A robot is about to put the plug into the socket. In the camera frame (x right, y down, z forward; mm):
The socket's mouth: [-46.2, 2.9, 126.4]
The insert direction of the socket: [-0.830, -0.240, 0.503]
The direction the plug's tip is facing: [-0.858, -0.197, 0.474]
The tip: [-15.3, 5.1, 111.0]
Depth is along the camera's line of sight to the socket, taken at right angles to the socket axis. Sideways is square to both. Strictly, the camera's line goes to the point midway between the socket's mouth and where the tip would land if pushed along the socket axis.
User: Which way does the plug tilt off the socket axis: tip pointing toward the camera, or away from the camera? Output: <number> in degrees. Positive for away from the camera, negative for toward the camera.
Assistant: -1.5
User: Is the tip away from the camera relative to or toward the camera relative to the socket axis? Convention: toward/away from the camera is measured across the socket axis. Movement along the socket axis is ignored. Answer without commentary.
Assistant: away
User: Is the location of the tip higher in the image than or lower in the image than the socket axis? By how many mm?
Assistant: 6.7 mm higher
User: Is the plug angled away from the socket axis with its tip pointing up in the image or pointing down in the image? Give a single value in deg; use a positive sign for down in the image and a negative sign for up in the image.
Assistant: 3.0
